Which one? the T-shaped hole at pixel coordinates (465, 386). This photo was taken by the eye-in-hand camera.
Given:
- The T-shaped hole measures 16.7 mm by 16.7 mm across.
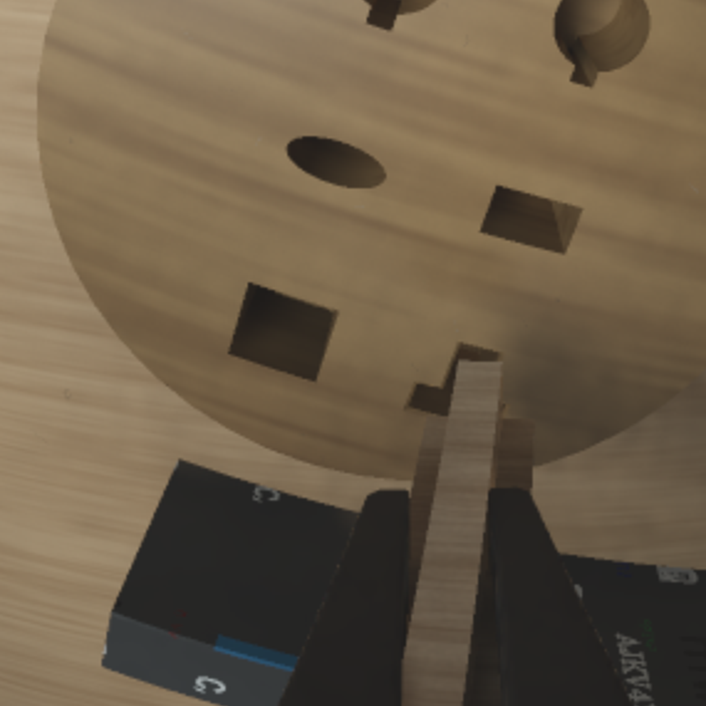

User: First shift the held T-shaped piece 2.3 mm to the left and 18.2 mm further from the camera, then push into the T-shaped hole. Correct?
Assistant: No. Swing the held T-shaped piece's rear end 6° to the right and 5° nearer to the camera, pivoting on its leading end. Twist it 18° clockwise, as seen from its rear end. Then make that move, and push it straight in.
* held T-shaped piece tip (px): (480, 402)
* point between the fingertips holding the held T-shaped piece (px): (448, 503)
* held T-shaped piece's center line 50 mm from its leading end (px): (439, 687)
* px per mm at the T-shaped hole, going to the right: 5.6
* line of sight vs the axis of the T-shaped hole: 34°
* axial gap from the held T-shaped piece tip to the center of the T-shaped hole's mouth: 31.4 mm
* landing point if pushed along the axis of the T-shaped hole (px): (476, 300)
